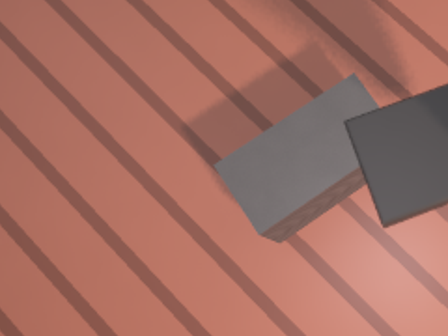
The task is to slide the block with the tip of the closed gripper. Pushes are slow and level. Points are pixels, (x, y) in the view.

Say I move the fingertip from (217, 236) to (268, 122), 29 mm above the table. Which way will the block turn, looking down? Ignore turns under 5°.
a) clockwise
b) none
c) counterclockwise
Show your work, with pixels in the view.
In the view, it goes mostly up.
The center of mass is at (316, 160). Projected to the push's height, it's at (312, 156).
The push's line passes left of the center of mass.
Pushing up, left of the center of mass, turns it clockwise.
Answer: a
